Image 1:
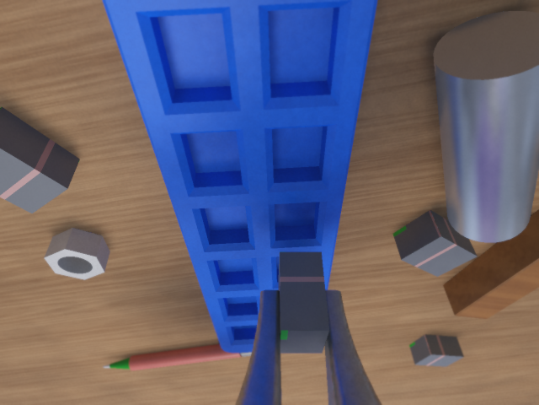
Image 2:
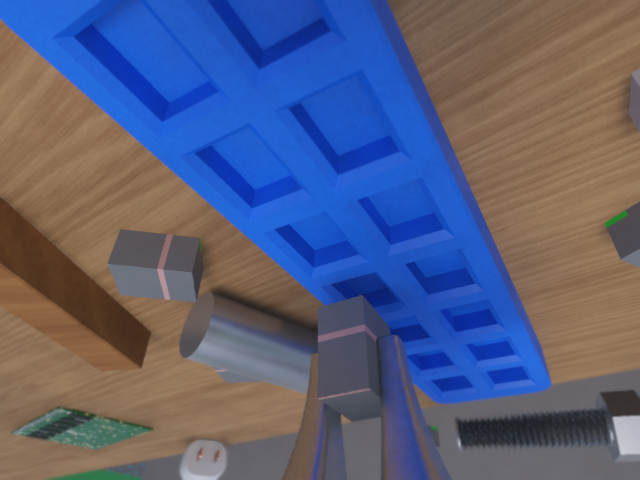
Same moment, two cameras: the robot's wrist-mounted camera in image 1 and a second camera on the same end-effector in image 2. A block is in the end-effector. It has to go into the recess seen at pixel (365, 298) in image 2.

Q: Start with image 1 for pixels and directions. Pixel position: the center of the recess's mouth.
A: (296, 226)

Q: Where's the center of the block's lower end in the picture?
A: (298, 267)

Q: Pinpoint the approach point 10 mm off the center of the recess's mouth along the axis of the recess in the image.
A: (299, 252)

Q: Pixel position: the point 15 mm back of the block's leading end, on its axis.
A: (301, 310)

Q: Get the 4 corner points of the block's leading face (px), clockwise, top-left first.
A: (279, 251), (321, 251), (315, 280), (278, 280)

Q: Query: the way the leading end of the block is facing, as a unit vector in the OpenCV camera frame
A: [0.00, -0.77, 0.64]

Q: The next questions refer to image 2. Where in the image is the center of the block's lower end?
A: (354, 316)

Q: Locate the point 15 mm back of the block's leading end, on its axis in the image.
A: (357, 368)

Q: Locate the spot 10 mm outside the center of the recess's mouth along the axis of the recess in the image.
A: (367, 328)

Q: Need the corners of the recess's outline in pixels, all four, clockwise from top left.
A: (329, 288), (373, 276), (400, 306), (359, 316)

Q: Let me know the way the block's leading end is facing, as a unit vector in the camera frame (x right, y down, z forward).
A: [0.00, -0.77, 0.64]

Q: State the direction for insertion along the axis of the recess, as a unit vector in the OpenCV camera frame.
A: [0.03, -0.80, 0.60]

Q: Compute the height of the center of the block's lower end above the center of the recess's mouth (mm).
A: 10.2

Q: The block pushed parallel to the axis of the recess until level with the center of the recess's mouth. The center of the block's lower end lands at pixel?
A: (354, 285)

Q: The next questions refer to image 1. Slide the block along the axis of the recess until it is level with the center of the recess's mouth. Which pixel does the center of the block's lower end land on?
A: (295, 241)

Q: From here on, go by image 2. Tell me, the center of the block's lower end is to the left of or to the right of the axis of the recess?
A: left

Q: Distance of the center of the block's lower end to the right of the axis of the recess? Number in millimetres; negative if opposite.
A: -3.4

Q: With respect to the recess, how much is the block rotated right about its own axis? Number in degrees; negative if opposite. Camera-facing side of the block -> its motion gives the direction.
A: 2

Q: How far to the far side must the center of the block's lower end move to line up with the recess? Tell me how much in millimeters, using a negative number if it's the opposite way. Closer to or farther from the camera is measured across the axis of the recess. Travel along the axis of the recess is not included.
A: 7.6

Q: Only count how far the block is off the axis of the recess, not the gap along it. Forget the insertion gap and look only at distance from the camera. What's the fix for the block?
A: Move it away from the camera.

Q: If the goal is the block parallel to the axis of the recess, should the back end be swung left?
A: yes

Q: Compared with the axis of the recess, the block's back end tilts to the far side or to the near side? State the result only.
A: near side
